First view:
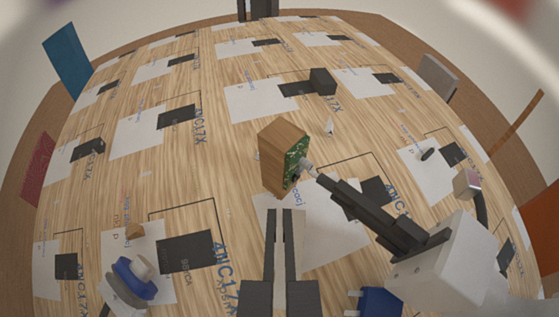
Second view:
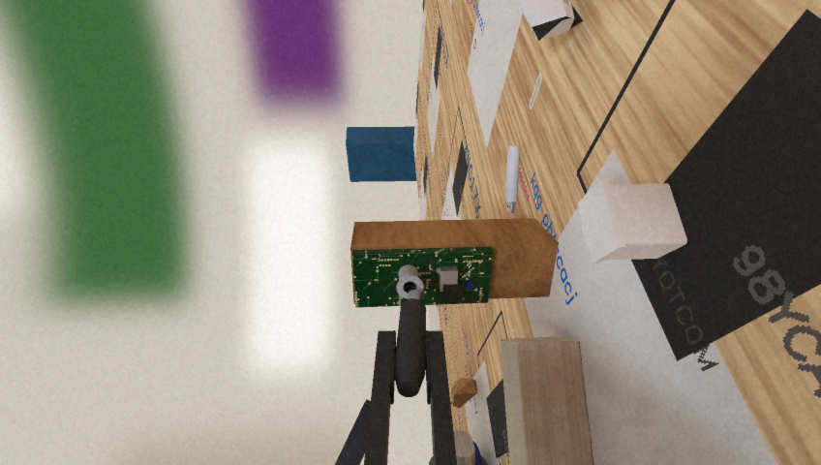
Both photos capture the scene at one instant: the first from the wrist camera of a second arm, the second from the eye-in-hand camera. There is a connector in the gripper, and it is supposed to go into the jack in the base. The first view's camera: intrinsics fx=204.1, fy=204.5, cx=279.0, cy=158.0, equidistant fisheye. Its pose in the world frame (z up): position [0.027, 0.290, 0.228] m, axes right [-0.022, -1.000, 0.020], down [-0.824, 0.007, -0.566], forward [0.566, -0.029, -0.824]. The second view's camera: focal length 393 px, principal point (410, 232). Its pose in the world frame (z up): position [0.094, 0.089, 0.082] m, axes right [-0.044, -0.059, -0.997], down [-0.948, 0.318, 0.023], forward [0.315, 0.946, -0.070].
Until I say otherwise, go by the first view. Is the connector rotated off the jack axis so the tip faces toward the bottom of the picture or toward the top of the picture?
down
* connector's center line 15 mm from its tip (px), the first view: (322, 179)
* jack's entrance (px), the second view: (409, 287)
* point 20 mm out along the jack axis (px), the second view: (413, 314)
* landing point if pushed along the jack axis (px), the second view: (414, 292)
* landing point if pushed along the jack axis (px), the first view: (308, 170)
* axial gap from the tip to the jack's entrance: 1 mm
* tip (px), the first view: (309, 171)
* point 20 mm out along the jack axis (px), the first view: (328, 180)
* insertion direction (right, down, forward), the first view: [-0.76, -0.55, 0.36]
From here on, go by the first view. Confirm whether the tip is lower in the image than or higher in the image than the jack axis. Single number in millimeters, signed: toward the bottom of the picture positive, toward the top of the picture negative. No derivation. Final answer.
3
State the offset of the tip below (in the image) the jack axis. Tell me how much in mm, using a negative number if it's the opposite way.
3
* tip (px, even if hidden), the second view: (414, 293)
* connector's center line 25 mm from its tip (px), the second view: (411, 331)
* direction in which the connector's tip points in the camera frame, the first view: [-0.73, -0.50, 0.47]
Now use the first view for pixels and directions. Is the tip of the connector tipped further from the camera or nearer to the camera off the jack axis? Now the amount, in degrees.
further, 7°
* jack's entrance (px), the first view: (311, 167)
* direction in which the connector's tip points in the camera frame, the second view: [0.04, -0.43, 0.90]
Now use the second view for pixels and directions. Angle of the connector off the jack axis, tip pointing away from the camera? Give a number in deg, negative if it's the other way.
-1
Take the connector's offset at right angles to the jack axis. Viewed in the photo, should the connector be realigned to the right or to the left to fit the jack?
Left
